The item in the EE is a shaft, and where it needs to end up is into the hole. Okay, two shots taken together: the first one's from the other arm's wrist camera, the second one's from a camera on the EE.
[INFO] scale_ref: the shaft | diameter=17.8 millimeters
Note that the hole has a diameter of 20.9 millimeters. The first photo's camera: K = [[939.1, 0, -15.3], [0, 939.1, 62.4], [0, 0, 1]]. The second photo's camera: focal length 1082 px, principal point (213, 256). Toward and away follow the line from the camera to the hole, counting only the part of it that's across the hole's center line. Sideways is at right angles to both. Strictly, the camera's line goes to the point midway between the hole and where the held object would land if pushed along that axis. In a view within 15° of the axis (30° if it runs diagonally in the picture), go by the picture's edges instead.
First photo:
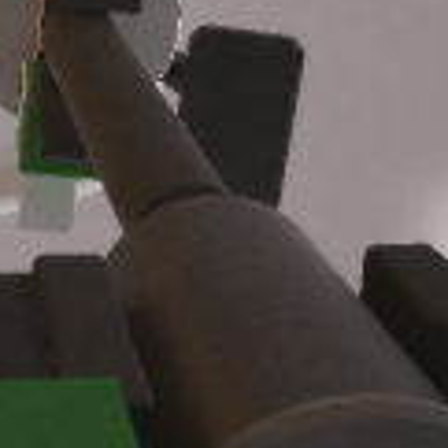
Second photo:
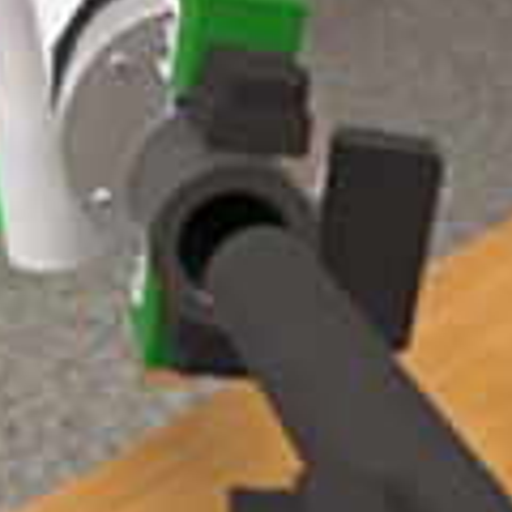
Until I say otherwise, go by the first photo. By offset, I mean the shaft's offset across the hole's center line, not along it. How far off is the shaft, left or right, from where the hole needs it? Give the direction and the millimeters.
2.1 mm right
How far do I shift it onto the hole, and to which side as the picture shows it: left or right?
2.1 mm to the left
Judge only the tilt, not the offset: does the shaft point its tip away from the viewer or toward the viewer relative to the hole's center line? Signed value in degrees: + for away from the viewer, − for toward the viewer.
+8.4
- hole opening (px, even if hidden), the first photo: (208, 304)
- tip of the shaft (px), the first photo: (187, 234)
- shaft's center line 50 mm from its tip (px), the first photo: (111, 96)
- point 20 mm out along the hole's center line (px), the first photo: (172, 236)
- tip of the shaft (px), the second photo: (258, 277)
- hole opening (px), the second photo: (235, 248)
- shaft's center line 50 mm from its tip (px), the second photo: (380, 453)
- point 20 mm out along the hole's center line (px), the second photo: (255, 289)
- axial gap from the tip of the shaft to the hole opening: 20.7 mm
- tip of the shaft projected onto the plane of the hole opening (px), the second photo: (237, 236)
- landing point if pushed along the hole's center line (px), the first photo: (225, 303)
